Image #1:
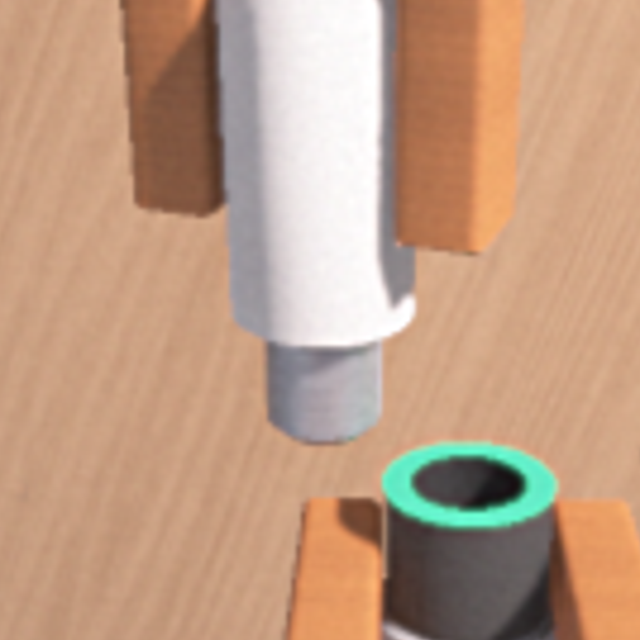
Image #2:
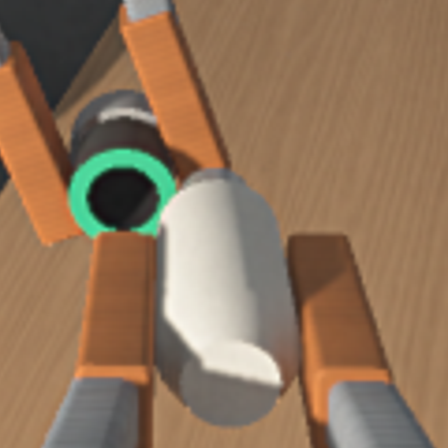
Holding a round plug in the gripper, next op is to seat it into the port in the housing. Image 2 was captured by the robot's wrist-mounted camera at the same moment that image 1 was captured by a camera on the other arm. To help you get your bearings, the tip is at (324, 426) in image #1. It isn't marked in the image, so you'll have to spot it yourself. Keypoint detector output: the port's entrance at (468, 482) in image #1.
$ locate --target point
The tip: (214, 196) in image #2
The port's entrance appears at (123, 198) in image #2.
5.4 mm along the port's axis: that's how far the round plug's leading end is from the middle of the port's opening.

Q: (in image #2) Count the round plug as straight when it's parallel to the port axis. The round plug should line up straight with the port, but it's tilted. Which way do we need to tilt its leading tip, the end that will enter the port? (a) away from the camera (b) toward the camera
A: b

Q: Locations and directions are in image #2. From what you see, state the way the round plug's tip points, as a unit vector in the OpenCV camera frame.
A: [0.05, -0.32, 0.95]

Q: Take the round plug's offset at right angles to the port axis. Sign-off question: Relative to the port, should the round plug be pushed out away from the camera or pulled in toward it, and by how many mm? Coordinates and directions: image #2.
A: Out away from the camera, 2 mm

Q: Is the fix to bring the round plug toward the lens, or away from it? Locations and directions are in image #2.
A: Away from the lens, 2 mm.

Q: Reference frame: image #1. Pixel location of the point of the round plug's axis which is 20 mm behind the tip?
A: (321, 252)

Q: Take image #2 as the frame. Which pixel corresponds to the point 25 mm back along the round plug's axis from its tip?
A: (220, 270)

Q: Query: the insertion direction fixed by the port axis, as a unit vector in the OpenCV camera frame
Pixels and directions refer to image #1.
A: [0.01, 0.92, 0.39]

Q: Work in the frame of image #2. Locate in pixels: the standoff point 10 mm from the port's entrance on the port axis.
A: (122, 227)

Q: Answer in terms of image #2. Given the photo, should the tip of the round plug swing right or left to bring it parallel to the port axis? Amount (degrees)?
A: 1 degree left

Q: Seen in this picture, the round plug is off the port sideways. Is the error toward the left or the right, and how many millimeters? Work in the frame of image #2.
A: Toward the right, 15 mm

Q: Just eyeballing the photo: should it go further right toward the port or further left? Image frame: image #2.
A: It should go further left.

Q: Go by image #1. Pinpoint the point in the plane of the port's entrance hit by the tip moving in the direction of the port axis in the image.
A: (324, 472)

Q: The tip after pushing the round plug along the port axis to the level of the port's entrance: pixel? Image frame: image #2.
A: (212, 182)

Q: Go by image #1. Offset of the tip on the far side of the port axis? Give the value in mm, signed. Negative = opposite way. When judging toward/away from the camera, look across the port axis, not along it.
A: 2

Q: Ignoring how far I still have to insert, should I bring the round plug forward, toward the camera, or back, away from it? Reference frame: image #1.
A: I should bring it forward.
